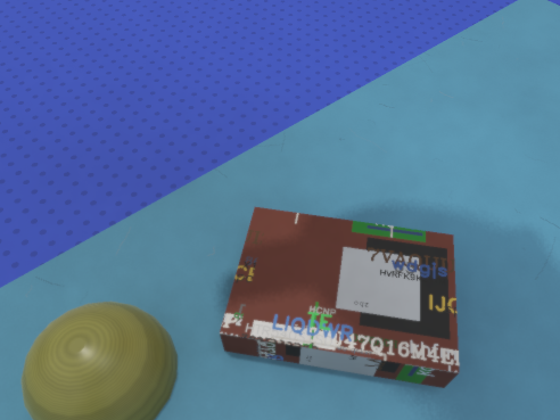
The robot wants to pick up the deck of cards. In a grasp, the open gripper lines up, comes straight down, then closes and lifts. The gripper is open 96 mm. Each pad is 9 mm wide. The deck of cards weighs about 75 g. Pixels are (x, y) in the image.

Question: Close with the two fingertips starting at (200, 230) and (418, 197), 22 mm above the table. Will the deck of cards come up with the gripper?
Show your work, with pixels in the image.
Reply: Way in: clear.
Between the pads: nothing. They close 4 mm short of it.
Answer: No
